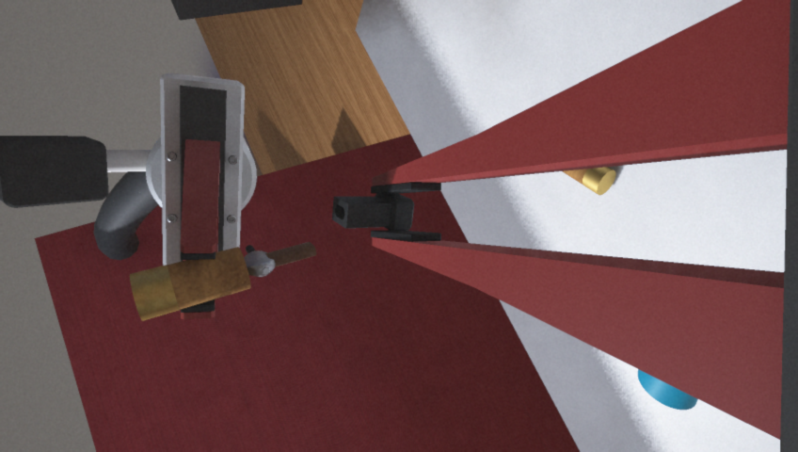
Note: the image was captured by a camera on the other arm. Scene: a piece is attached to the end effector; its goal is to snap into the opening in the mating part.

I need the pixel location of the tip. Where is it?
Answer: [312, 248]

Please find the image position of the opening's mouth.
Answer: [339, 212]

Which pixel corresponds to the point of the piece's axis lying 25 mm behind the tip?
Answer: [241, 268]

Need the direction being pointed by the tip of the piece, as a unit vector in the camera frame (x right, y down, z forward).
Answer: [0.87, -0.24, 0.43]

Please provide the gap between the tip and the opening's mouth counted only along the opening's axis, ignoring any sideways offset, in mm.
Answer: 2.1

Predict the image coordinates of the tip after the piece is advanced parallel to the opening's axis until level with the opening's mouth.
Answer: [318, 248]

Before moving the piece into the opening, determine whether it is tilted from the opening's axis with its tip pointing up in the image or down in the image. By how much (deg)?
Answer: 12 degrees up

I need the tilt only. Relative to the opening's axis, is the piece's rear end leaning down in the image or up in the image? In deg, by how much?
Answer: 12 degrees down

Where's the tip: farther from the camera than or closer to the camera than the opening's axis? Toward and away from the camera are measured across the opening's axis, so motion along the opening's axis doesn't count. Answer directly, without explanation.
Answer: Farther

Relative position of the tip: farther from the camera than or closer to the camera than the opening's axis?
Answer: Farther

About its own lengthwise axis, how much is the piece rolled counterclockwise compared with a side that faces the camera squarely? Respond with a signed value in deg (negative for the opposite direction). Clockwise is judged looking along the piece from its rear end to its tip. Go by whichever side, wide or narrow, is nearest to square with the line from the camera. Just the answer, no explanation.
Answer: -25

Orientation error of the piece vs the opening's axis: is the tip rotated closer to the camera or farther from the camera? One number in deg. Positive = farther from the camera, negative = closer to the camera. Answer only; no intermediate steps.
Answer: -5

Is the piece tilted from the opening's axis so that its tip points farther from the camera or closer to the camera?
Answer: Closer

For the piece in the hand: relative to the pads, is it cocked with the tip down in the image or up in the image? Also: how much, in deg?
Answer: 13 degrees up
